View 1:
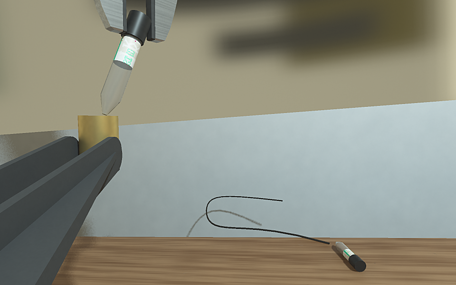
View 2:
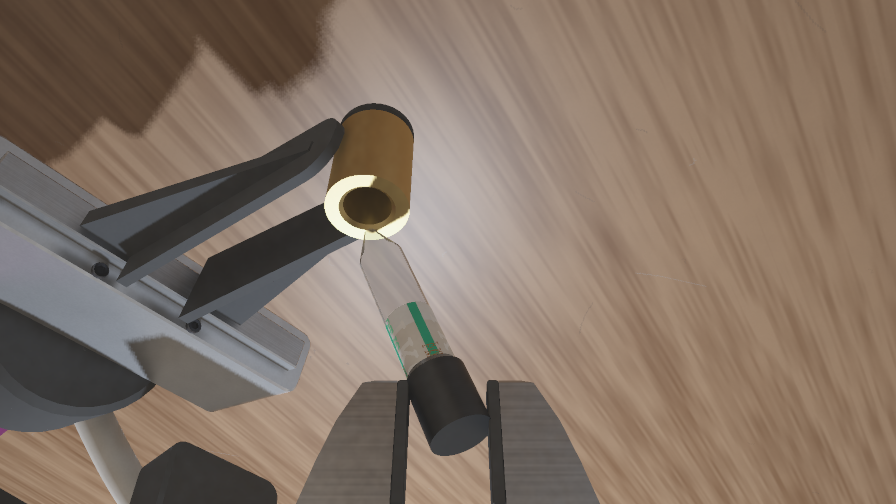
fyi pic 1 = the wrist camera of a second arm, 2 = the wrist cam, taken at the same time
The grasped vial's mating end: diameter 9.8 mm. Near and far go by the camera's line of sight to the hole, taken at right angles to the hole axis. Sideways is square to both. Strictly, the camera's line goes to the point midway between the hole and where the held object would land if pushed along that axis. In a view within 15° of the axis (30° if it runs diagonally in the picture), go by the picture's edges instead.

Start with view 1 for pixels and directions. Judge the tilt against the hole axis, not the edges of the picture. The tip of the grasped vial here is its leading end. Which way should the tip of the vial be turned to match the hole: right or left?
Right

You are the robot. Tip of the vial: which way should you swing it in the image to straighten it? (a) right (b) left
a

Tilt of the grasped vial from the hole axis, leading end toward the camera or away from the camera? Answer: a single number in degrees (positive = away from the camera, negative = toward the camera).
-8

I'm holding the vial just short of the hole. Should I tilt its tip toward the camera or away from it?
Away from the camera.

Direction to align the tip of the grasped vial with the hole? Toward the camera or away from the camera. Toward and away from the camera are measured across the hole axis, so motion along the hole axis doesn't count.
away

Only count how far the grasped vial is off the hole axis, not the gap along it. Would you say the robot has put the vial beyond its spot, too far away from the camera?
No

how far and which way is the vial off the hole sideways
2.7 mm right

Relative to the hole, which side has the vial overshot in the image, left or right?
Right
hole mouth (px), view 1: (98, 115)
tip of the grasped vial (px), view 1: (104, 114)
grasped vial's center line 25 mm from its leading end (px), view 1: (121, 68)
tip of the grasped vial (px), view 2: (369, 232)
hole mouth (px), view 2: (367, 208)
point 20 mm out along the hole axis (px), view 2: (358, 273)
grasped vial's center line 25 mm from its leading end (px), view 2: (405, 312)
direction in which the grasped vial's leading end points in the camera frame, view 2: [-0.37, -0.66, 0.66]
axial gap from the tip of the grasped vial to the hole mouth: 0.6 mm
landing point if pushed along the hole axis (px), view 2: (369, 230)
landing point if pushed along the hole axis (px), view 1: (104, 115)

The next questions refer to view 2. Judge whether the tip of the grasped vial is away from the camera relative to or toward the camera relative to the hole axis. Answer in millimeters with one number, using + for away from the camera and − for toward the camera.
6.4
